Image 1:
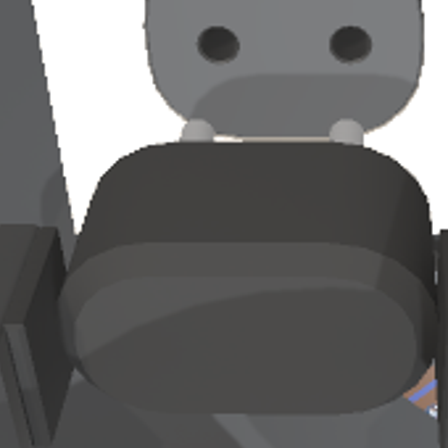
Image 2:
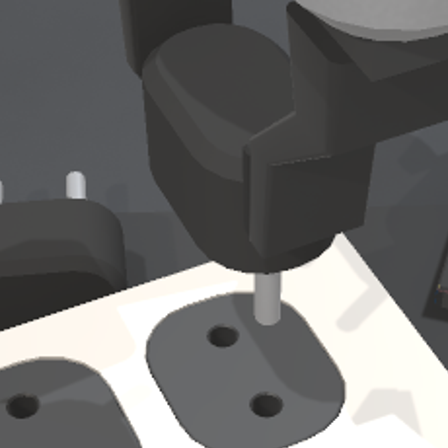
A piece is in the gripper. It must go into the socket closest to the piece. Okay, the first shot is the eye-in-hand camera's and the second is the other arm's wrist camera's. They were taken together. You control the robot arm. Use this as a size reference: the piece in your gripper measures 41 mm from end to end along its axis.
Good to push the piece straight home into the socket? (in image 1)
Yes. It's lined up and straight, so push it straight in.
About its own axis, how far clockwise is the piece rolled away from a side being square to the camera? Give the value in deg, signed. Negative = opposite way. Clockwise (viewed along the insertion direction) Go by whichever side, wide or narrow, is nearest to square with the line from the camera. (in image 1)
-9
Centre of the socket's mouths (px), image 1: (284, 45)
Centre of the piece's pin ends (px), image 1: (272, 132)
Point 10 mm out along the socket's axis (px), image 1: (279, 80)
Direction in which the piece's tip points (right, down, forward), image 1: [0.04, -0.61, 0.79]
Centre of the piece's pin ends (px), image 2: (243, 282)
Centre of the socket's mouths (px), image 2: (244, 369)
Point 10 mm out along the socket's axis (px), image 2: (243, 332)
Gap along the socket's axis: 23 mm
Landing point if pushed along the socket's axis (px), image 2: (245, 369)
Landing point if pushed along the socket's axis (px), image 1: (283, 46)
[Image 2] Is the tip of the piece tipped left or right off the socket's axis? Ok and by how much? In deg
0 degrees
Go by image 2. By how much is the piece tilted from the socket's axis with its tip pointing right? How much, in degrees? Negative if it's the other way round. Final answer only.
0
